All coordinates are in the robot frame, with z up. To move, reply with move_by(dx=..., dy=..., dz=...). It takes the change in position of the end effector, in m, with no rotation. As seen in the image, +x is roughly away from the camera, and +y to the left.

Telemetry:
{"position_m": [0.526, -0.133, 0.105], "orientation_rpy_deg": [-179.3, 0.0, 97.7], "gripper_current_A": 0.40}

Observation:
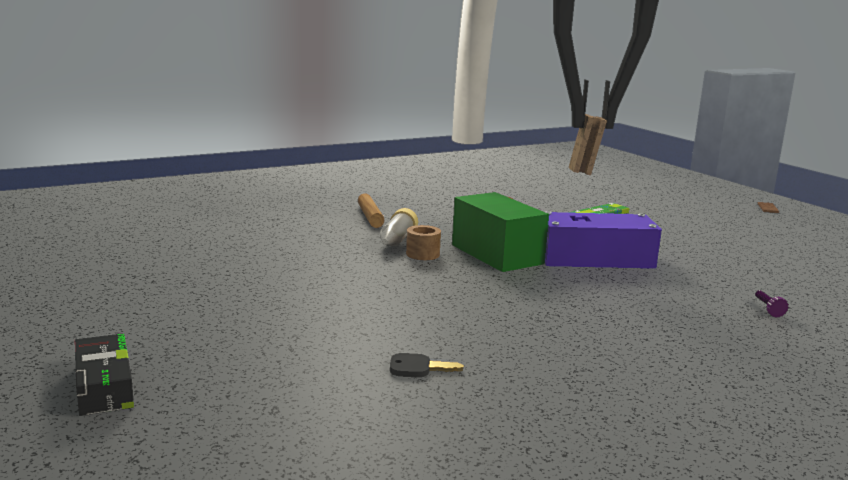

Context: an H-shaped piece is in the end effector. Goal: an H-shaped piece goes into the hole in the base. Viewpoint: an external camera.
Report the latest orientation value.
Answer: [-179.3, 0.0, 97.7]
